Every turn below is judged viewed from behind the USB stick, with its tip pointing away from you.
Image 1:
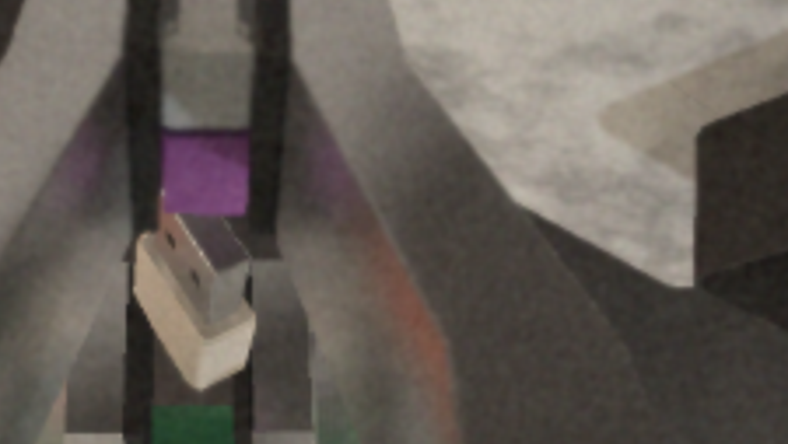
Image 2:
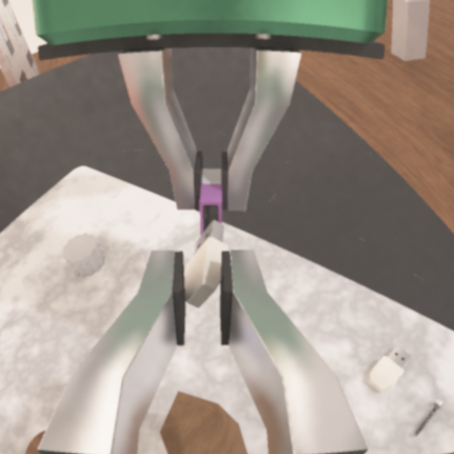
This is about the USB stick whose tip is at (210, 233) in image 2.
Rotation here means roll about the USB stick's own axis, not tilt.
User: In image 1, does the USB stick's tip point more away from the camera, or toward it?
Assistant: Toward

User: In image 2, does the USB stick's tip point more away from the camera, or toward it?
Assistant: Away

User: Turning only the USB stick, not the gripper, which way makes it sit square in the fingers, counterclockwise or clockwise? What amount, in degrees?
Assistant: 31° counterclockwise
